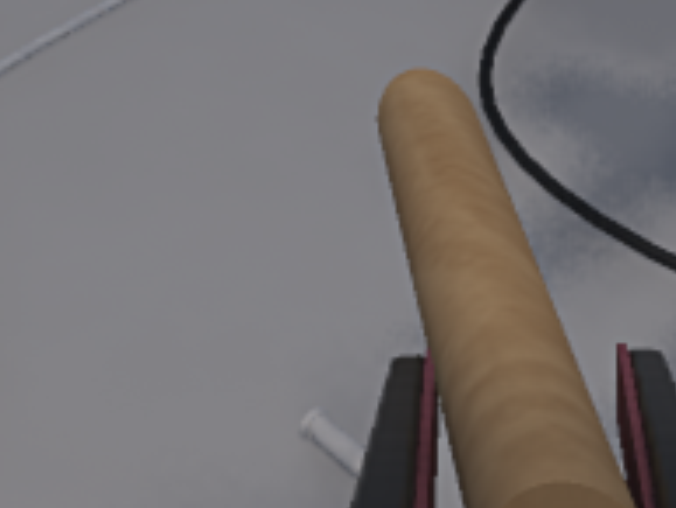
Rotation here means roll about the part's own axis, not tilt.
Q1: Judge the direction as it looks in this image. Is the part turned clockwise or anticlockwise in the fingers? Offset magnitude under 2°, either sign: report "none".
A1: anticlockwise
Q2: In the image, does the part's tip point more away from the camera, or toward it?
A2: away
